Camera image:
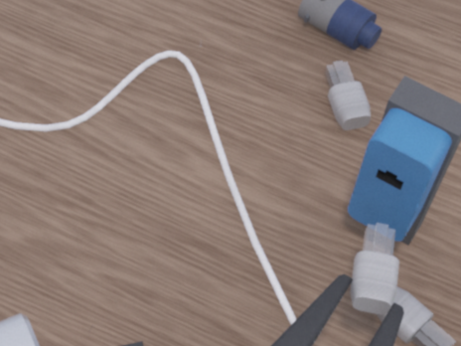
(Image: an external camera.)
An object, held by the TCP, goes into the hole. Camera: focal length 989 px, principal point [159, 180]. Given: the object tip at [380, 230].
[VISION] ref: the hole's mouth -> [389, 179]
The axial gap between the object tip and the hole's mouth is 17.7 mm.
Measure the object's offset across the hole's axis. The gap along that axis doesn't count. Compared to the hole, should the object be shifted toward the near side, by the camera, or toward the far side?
Toward the near side, 9.9 mm.
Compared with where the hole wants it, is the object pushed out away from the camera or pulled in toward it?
Pushed out
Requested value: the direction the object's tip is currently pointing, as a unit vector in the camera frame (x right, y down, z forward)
[0.22, -0.79, 0.57]
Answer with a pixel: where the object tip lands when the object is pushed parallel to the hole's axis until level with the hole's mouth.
[399, 199]
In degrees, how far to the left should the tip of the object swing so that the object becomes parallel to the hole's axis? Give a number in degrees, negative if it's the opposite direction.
-20
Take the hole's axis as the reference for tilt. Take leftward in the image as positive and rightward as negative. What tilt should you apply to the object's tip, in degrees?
-20°
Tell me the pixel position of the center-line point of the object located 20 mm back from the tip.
[375, 270]
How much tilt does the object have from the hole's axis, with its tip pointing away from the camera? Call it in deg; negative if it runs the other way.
+8
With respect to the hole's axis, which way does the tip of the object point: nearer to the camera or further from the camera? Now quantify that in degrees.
8° further
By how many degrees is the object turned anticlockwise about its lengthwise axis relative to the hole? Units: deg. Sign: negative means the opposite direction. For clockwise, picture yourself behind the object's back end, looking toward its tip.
0
